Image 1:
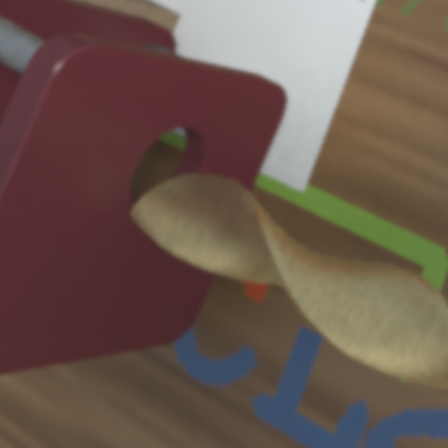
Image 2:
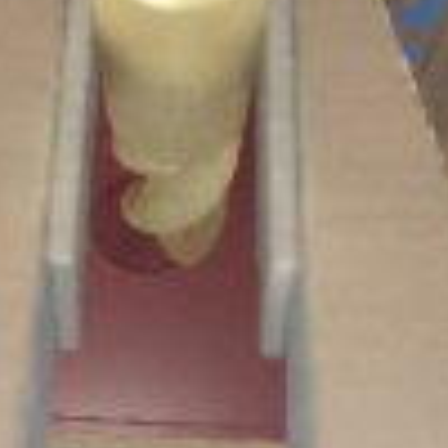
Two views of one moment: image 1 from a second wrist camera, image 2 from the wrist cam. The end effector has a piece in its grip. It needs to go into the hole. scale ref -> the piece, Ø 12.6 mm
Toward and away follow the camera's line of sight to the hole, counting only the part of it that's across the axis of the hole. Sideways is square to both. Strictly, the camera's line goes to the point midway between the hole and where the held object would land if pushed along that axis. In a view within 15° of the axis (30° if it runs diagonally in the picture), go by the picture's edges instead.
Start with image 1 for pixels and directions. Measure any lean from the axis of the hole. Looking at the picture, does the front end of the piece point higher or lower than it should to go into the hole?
lower
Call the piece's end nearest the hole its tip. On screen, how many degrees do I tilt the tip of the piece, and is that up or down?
2°, up
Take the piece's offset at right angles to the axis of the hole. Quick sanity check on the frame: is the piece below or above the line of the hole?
Below
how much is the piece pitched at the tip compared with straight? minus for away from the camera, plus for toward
-2°
